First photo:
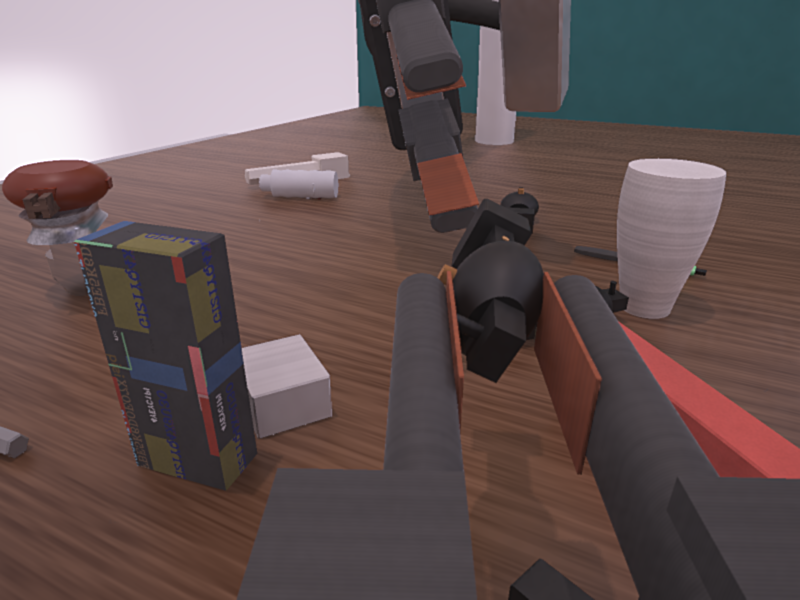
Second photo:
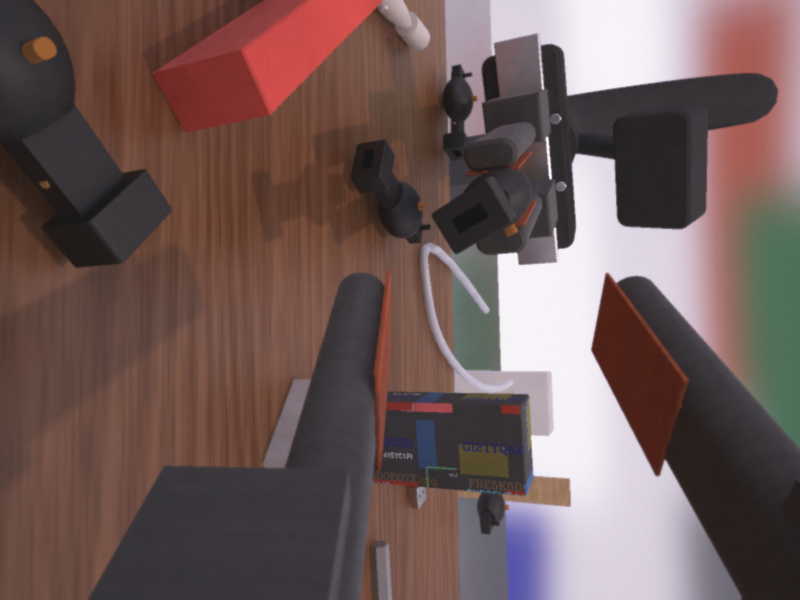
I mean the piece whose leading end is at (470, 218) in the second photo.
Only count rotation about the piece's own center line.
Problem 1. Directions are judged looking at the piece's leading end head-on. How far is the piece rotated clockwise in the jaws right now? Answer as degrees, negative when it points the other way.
-24.9

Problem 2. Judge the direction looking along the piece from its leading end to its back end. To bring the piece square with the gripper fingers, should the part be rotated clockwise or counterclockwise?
Clockwise

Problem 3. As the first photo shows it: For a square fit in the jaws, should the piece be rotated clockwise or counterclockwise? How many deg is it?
Counterclockwise, 24.9°

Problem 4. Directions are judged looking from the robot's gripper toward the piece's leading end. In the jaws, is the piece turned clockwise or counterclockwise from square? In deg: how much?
Clockwise, 24.9°
